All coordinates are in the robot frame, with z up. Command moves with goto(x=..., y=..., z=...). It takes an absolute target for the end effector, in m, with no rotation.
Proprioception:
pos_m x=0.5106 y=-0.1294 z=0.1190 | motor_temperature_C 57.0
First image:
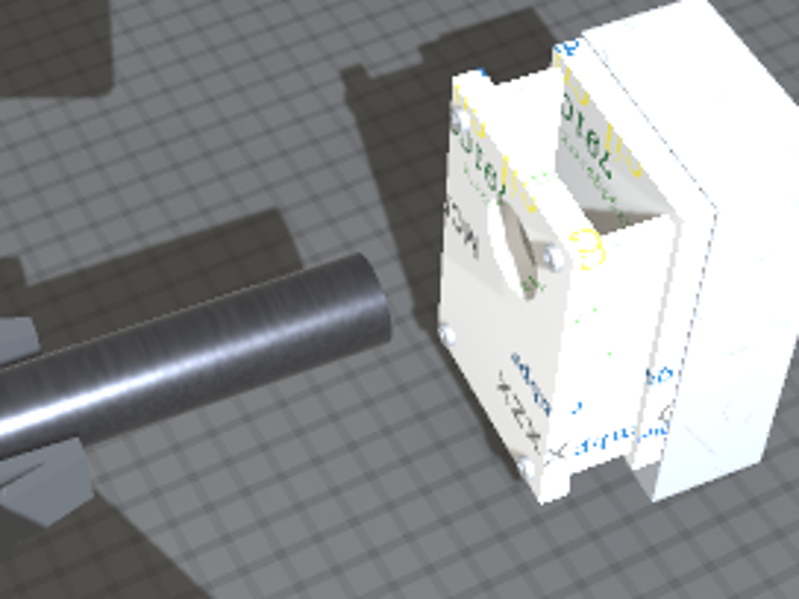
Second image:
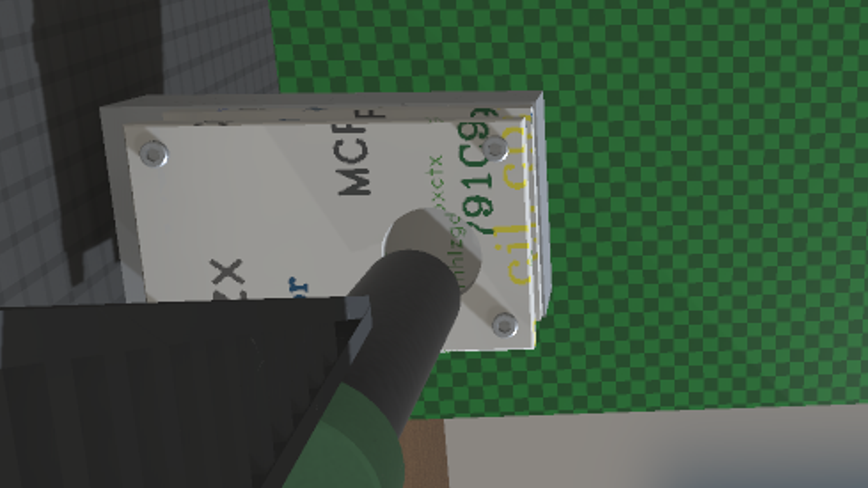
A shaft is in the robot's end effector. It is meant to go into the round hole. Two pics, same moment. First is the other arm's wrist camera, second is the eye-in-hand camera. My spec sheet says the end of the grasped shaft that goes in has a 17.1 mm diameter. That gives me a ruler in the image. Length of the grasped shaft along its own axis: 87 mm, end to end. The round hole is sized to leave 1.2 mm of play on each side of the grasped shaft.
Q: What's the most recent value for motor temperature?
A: 57.0 C

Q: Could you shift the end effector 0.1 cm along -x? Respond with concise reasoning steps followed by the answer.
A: Now at x=0.5106 y=-0.1294 z=0.1190
Move by x=-0.0010 y=0.0000 z=0.0000
x: 0.5106 - 0.0010 = 0.5096
y: -0.1294 + 0.0000 = -0.1294
z: 0.1190 + 0.0000 = 0.1190
=> goto(x=0.5096, y=-0.1294, z=0.1190)
